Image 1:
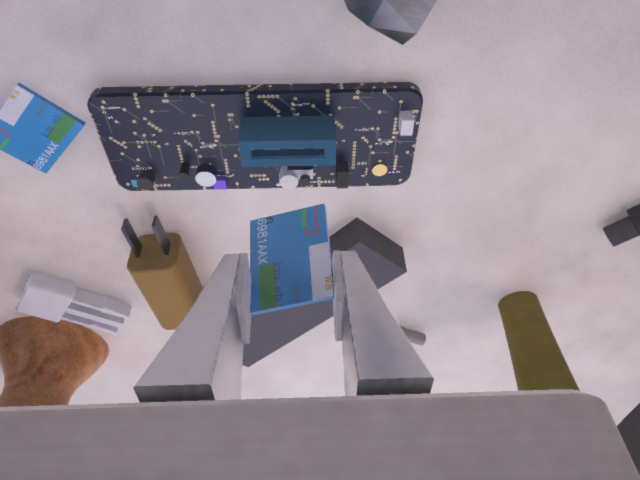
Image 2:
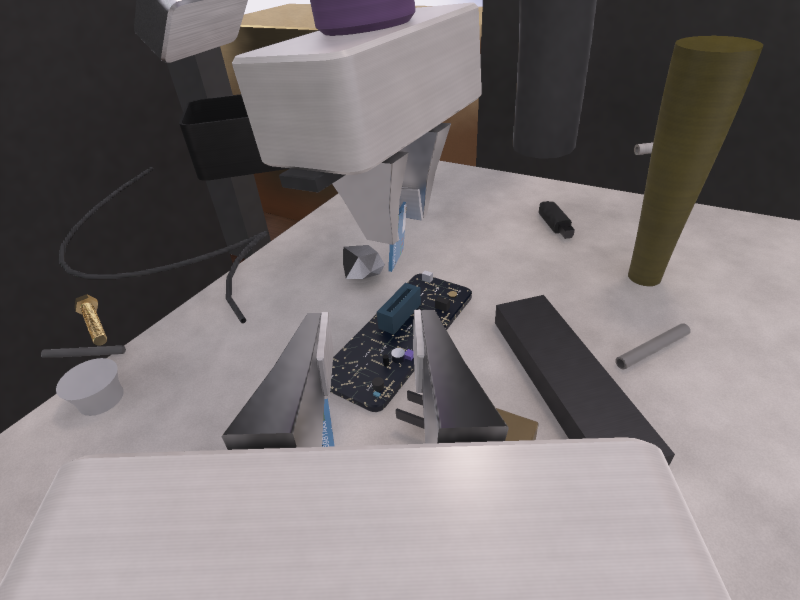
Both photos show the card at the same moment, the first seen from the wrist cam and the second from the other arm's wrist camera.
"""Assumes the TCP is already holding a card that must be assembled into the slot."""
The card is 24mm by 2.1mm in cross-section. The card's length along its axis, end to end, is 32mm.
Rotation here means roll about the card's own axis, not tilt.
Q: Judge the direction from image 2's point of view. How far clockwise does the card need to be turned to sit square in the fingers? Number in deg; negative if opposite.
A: 15.8
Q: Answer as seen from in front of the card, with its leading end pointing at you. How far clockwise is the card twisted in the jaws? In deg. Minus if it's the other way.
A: 15.8
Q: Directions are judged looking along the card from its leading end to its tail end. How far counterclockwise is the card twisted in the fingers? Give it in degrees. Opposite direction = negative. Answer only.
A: -15.8
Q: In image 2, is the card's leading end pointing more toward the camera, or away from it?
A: Away
